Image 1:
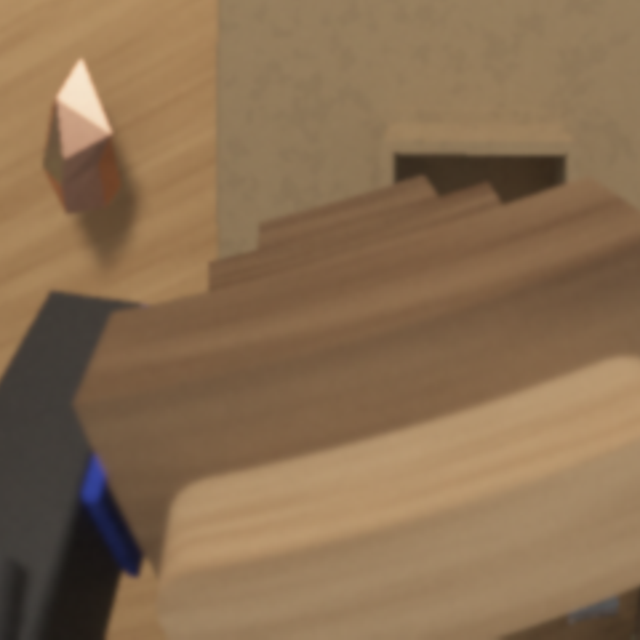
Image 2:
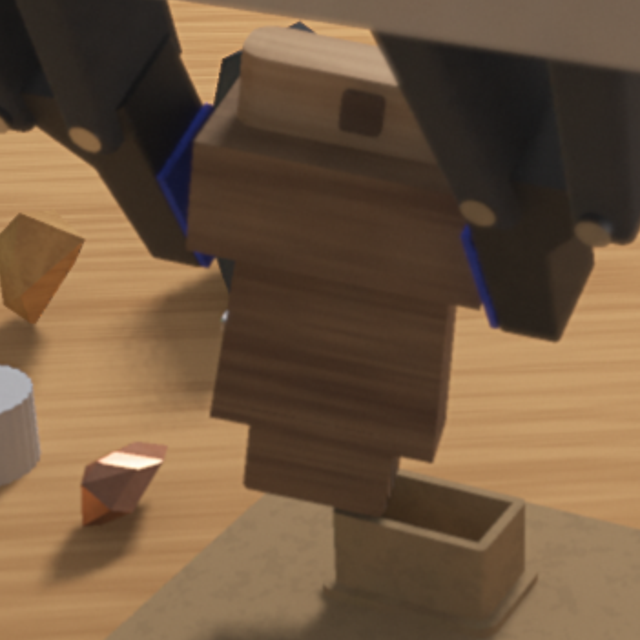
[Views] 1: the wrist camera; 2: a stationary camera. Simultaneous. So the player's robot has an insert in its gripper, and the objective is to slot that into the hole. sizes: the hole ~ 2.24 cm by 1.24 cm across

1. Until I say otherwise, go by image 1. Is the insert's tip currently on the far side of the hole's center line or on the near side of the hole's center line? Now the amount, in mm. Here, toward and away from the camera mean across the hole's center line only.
5 mm to the far side
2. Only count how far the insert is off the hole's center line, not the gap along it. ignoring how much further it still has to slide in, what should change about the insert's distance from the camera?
make it closer
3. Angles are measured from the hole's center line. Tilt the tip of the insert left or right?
Right
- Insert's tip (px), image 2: (321, 482)
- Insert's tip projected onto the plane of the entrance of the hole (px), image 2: (322, 497)
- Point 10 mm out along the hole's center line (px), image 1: (483, 221)
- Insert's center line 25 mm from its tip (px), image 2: (339, 344)
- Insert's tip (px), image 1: (353, 238)
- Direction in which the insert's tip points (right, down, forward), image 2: [-0.17, 0.85, 0.50]
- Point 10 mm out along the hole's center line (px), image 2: (428, 449)
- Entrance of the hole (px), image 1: (479, 200)
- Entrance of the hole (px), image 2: (429, 505)
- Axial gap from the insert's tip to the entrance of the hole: 3 mm
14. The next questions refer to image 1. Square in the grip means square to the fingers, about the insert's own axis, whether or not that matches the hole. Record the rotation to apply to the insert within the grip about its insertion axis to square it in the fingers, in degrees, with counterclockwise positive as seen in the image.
-17°
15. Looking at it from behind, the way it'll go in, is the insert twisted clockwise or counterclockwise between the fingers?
counterclockwise
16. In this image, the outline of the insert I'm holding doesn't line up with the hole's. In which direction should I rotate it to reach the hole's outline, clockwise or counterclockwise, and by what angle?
Clockwise, 17°.
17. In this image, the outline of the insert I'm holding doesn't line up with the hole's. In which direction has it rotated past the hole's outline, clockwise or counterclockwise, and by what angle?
Counterclockwise, 17°.
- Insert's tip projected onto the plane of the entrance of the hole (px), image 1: (355, 232)
